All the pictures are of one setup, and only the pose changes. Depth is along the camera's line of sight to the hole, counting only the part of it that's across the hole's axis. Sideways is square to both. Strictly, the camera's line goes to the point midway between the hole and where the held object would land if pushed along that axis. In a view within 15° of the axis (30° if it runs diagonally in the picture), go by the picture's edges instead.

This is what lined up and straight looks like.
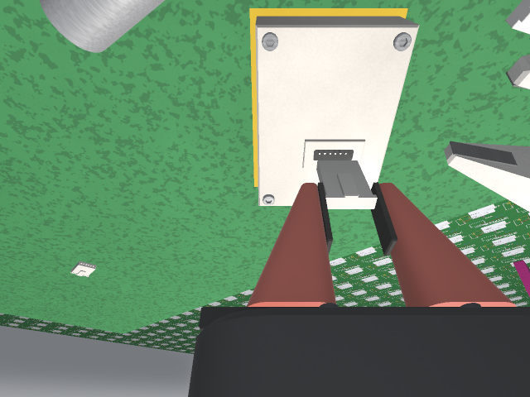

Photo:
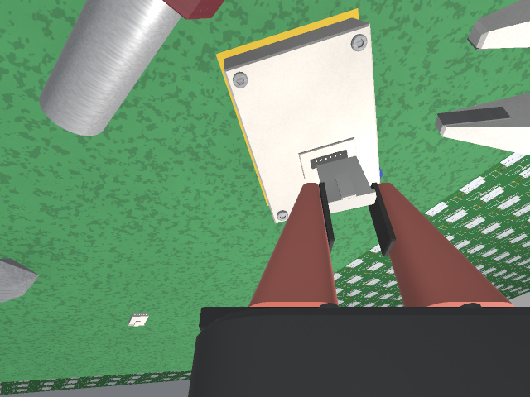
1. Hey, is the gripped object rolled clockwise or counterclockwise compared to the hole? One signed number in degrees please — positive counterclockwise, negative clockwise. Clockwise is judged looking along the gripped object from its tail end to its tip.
1

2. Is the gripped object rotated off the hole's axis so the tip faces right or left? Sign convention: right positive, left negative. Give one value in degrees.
6

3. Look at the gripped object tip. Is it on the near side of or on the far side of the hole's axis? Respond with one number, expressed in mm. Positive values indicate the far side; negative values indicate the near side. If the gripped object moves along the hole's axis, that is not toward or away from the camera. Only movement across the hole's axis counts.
-4.4

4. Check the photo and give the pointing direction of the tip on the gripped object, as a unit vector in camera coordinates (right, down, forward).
[0.00, -0.61, 0.79]

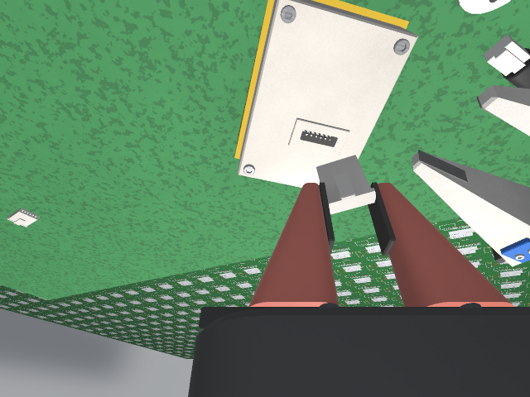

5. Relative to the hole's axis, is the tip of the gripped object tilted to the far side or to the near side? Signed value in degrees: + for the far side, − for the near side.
0

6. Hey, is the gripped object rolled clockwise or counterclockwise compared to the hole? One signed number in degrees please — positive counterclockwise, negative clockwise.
34

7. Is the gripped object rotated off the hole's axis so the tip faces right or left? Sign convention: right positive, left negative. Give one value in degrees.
0

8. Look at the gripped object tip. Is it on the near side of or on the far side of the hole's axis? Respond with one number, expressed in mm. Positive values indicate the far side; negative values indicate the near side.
3.2

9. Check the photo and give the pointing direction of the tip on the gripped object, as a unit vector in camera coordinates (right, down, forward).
[0.00, -0.61, 0.79]

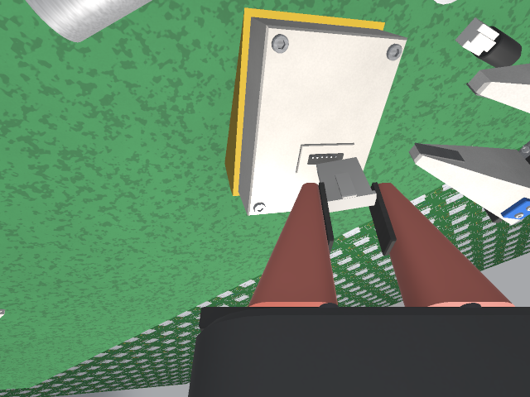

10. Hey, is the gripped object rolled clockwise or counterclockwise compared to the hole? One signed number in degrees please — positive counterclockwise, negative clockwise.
19

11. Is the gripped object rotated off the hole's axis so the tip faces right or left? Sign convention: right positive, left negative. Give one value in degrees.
12

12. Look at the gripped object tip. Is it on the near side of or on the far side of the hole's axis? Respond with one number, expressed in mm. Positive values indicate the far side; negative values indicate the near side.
-2.3

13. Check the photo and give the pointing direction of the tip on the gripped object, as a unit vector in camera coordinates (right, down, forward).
[0.00, -0.61, 0.79]

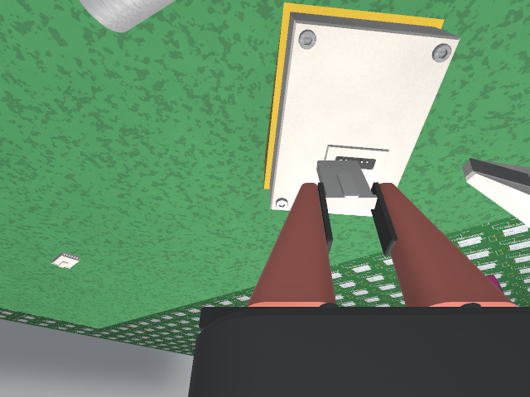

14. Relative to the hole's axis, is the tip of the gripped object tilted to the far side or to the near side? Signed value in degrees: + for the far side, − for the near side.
0

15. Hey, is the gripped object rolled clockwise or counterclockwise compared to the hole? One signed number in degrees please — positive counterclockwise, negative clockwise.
5

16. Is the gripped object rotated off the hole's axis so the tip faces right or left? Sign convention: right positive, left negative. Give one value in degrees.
0

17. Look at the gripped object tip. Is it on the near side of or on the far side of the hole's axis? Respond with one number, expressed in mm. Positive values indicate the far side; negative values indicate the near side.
-4.5

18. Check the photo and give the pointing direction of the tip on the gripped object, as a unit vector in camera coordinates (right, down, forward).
[0.00, -0.61, 0.79]

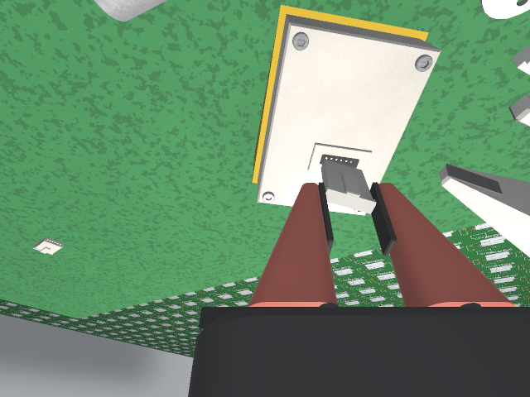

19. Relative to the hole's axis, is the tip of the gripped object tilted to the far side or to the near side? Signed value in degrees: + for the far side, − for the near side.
8

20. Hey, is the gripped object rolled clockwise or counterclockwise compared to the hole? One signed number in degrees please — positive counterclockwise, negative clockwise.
-6

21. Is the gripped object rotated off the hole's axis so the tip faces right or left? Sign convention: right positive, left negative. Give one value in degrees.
2

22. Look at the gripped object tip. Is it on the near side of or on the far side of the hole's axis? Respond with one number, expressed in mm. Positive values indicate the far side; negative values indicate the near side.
-2.6

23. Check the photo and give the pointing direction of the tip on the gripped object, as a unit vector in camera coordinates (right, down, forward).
[0.10, -0.52, 0.85]

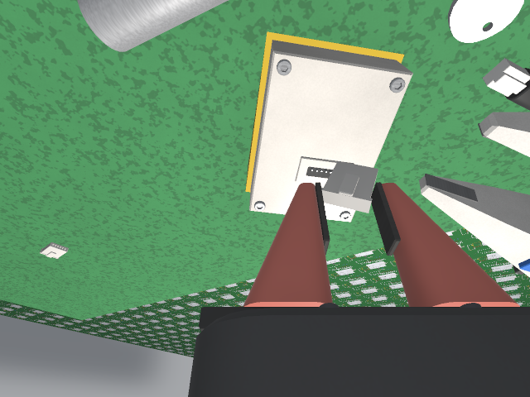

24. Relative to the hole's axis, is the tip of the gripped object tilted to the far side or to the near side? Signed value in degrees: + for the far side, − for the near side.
14

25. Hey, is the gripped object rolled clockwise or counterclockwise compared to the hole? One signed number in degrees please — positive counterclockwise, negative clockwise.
8

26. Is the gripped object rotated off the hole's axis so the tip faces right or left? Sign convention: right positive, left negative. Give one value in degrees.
20

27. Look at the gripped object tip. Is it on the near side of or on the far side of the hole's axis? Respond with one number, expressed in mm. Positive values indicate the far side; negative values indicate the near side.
-8.7

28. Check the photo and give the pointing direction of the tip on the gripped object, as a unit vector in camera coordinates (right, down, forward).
[0.40, -0.51, 0.76]

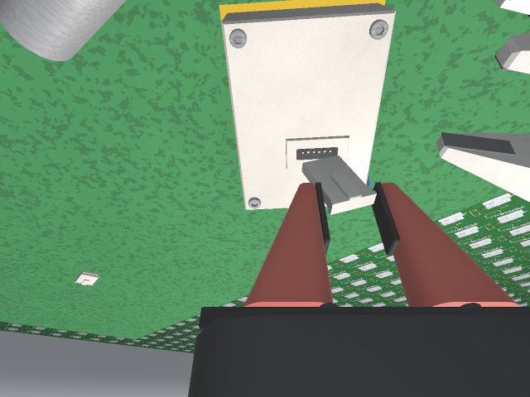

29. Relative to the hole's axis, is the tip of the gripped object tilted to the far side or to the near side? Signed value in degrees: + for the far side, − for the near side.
-11

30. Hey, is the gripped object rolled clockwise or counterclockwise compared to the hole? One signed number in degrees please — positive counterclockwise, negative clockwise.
-3

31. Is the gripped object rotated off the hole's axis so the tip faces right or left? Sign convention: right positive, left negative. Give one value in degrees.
-17

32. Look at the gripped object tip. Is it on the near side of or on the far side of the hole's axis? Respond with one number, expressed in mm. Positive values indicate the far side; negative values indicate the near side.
2.5

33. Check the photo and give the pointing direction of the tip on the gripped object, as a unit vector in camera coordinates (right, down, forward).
[-0.34, -0.64, 0.69]
